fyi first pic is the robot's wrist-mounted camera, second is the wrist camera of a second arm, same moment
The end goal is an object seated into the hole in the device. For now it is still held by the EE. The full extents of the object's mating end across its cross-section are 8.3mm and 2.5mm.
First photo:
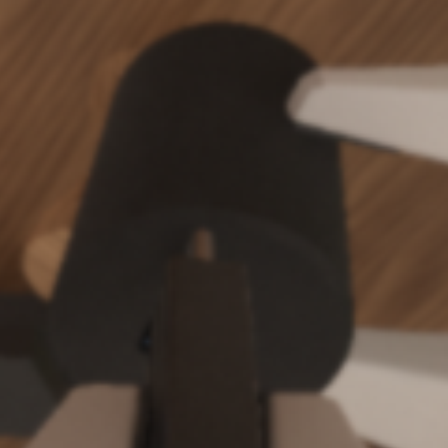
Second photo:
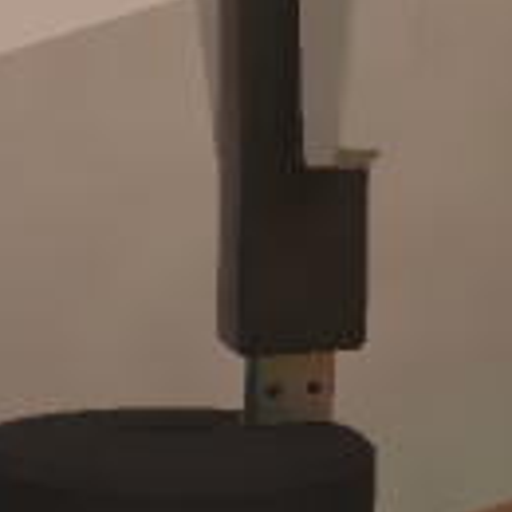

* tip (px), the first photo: x=197, y=259
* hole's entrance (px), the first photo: x=161, y=328
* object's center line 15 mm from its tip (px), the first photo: x=198, y=349
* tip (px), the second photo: x=287, y=422
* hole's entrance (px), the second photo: x=163, y=428
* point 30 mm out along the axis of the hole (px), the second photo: x=167, y=89
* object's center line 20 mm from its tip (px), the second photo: x=292, y=198
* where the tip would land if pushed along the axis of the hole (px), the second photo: x=287, y=425
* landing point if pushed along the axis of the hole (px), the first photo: x=197, y=257
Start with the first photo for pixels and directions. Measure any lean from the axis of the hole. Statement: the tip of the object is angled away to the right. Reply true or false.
false
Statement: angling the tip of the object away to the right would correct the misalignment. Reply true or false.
true
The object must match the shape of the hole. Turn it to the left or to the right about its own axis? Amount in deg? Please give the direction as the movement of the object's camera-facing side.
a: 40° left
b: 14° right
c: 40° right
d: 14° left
b
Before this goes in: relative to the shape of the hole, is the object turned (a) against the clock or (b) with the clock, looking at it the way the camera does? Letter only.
a
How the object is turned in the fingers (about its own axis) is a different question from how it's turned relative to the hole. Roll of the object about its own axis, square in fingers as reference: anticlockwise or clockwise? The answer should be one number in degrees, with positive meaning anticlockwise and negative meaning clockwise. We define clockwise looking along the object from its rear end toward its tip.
-9
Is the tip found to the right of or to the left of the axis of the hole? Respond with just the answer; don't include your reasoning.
right
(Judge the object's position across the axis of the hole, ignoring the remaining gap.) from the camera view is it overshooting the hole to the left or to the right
to the right
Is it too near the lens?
Yes
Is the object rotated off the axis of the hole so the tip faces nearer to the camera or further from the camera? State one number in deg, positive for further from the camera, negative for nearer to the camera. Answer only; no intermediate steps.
-2
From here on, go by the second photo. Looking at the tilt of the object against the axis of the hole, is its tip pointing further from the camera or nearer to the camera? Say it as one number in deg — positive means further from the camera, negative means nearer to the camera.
5
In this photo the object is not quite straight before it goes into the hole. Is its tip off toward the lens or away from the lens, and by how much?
Away from the lens, 5°
